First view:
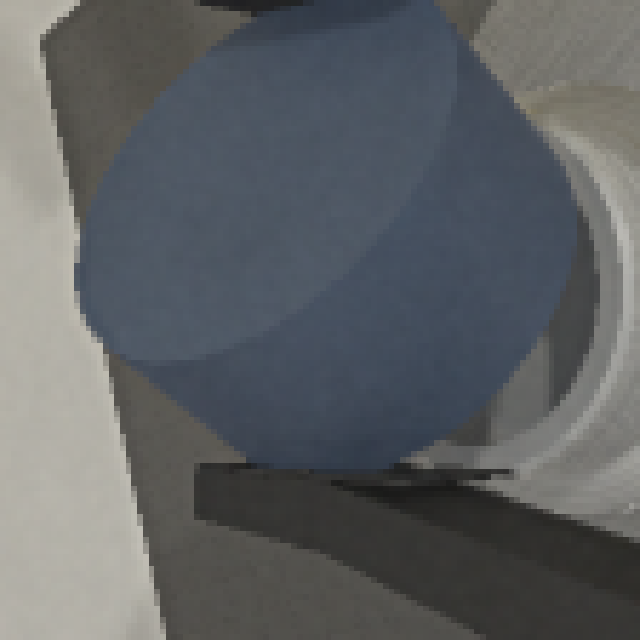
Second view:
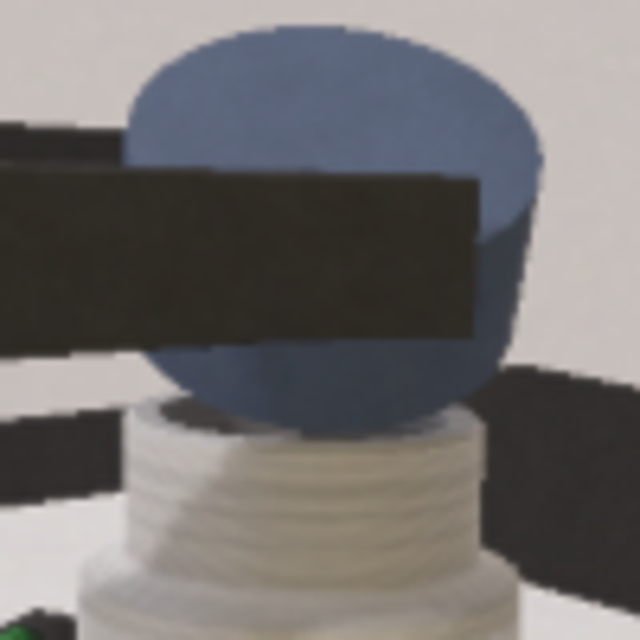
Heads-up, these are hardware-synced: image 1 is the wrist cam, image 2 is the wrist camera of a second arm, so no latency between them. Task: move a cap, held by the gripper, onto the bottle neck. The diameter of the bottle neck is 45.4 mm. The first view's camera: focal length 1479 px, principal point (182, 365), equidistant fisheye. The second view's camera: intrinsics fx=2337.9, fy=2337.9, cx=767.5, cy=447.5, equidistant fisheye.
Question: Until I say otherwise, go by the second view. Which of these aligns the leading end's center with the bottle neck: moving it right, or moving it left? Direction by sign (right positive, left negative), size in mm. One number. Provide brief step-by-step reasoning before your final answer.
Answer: Leading end at (317, 300), bottle neck at (304, 413)
Gap along the axis ≈ 14.3 mm
Pushed straight on, it lands at (314, 412)
Its miss has a component of 9.6 px right
Scale that way ≈ 7.92 px/mm
Offset = 9.6 / 7.92 = 1.2 mm
Answer: -1.2

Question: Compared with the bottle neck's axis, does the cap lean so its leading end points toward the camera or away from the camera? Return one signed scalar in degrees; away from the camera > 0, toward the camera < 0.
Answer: 31

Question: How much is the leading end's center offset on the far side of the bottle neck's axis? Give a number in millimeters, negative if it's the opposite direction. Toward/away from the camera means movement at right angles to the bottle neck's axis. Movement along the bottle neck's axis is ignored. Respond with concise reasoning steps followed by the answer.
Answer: The second view: leading end at (317, 300), bottle neck at (304, 413)
The first view: leading end at (384, 289), bottle neck at (470, 291)
Let g be the gap along the axis, d the offset away from the second view's camera, and s the offset to the right in the second view
s ≈ 1.2 mm
In the second view it looks 14.1 mm out along the axis: 0.98 g + 0.17 d = 14.1
In the first view it looks 0.4 mm across the axis (down is positive): 1.0 d - 0.07 s = 0.4
Solving: g = 14.3 mm, d = 0.5 mm
Answer: 0.5

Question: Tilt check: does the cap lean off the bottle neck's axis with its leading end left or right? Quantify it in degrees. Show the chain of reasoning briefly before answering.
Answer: Leading end at (317, 300)
20 mm back along its center line: (332, 170)
If it were straight, that would be at (324, 140)
The difference has a component of 8.7 px right
At about 8.18 px/mm, that's 8.7 / 8.18 = 1.1 mm
Its rear end leans asin(1.1 / 20) = 3° that way, so its leading end points left
Answer: 3° left
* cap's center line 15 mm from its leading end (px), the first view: (307, 212)
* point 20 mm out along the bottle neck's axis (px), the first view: (358, 284)
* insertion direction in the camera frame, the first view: [0.76, 0.00, 0.65]
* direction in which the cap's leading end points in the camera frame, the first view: [0.63, 0.52, 0.58]
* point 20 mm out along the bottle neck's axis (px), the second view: (309, 254)
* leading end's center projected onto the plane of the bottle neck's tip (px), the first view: (462, 293)
